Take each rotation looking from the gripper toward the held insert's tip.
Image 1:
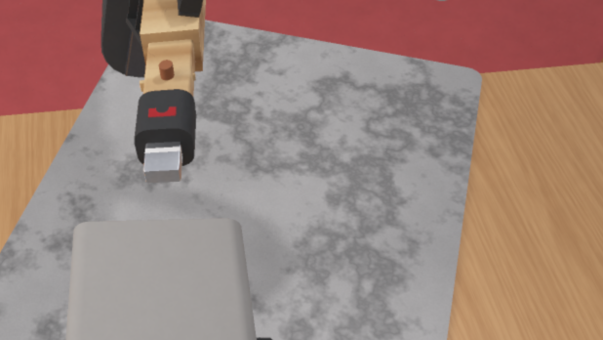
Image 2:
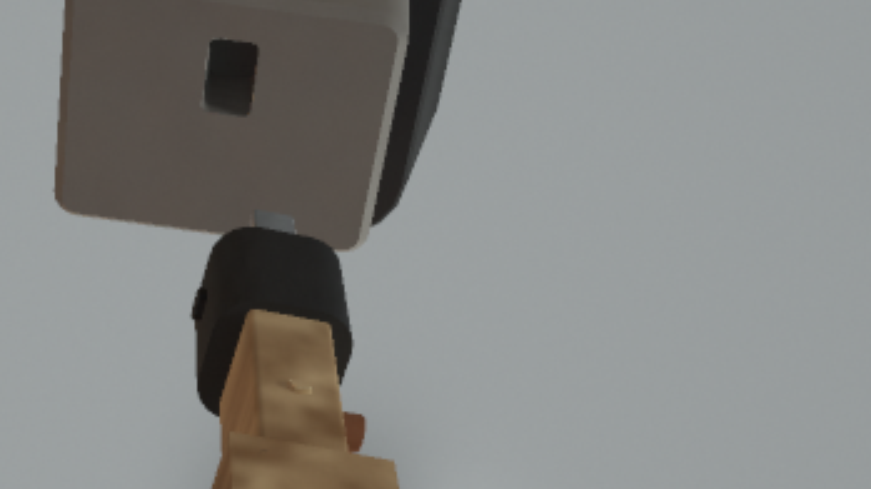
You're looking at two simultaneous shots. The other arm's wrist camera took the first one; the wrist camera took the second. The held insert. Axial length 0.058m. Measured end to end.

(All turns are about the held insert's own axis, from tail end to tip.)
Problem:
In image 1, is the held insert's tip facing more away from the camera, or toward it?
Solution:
Toward
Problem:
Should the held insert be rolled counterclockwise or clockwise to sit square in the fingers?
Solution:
Counterclockwise
